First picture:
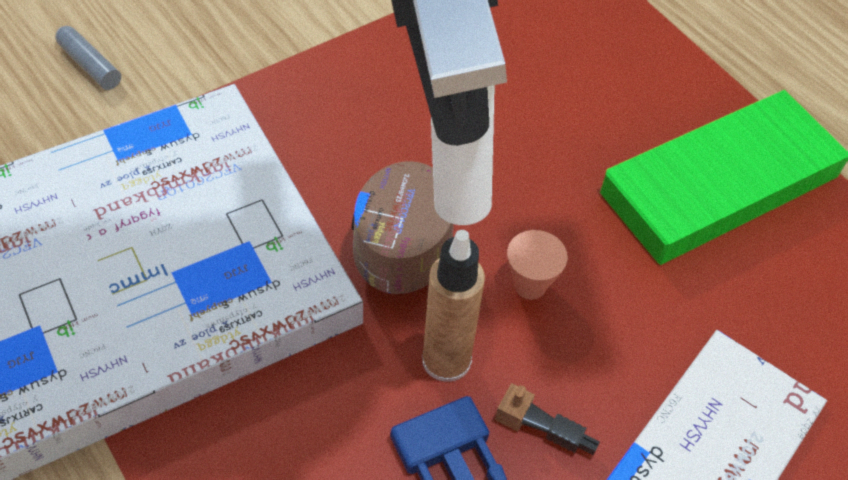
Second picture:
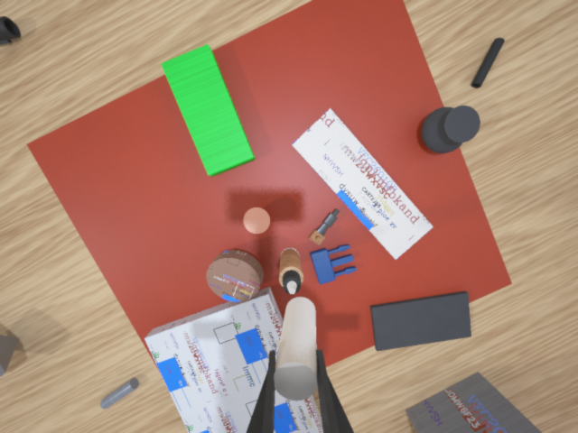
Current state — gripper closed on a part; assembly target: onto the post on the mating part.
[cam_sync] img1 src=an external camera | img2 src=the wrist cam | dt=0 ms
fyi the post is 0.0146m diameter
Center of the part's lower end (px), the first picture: (462, 204)
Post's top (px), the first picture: (462, 235)
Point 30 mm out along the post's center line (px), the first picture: (469, 180)
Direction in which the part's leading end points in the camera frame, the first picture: [0.03, 0.65, 0.76]
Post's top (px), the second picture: (292, 291)
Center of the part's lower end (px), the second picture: (300, 310)
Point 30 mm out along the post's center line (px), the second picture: (293, 311)
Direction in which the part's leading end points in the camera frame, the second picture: [0.09, -0.17, 0.98]
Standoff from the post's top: 24 mm
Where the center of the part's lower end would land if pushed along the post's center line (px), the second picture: (298, 294)
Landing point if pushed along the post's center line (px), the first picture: (457, 246)
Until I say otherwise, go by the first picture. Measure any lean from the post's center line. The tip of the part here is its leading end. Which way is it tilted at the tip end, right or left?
right
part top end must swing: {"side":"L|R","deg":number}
{"side":"R","deg":5}
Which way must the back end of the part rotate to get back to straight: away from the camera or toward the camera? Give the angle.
Toward the camera, 5°
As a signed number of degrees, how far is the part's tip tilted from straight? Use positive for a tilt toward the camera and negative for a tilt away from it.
+5°
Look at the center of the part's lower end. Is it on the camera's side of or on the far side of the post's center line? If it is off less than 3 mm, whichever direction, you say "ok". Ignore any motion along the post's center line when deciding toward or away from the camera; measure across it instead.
Camera's side
